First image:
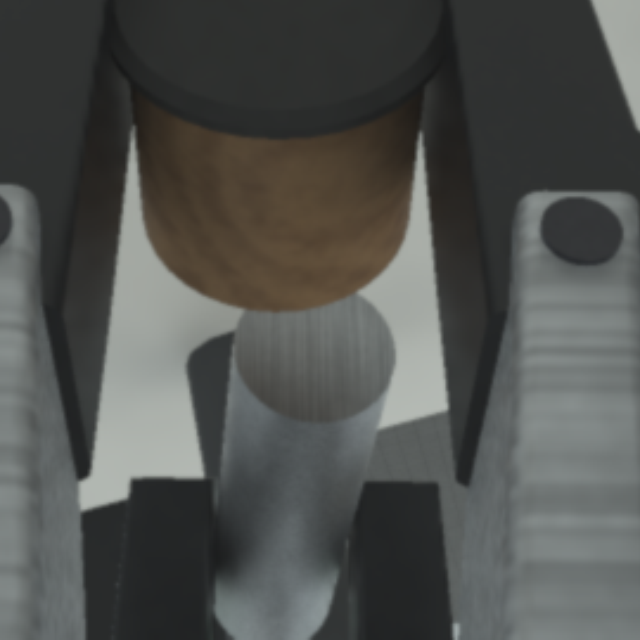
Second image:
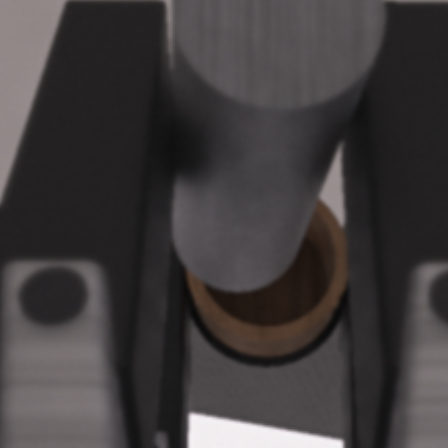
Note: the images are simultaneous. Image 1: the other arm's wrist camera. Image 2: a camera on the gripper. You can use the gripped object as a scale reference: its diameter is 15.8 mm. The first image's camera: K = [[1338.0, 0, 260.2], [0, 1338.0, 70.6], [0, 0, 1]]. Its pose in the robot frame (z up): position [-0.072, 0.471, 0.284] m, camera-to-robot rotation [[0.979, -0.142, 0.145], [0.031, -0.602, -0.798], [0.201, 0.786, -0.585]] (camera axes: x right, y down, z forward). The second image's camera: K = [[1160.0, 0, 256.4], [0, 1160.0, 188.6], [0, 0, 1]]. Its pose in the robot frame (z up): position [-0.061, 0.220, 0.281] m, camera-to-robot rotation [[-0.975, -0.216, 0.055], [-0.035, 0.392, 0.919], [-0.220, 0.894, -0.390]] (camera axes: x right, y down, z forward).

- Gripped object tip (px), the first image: [314, 348]
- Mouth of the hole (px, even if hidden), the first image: [275, 205]
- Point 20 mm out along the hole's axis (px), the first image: [274, 340]
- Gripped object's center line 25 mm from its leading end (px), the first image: [292, 466]
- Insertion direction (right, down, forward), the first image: [0.00, -0.72, -0.69]
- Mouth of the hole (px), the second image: [267, 258]
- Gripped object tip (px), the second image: [237, 228]
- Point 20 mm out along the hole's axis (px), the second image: [268, 227]
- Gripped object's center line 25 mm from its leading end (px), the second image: [249, 161]
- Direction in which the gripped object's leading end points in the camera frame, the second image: [-0.07, 0.30, 0.95]
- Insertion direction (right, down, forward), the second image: [0.00, 0.24, 0.97]
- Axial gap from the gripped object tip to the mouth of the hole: 21 mm
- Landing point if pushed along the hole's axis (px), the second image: [239, 260]
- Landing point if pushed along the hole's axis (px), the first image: [321, 208]

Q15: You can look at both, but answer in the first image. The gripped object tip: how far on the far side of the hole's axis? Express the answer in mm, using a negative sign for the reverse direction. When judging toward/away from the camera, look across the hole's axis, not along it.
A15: 0

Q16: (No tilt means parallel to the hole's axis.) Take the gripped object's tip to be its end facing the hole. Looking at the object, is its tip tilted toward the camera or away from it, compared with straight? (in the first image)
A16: toward
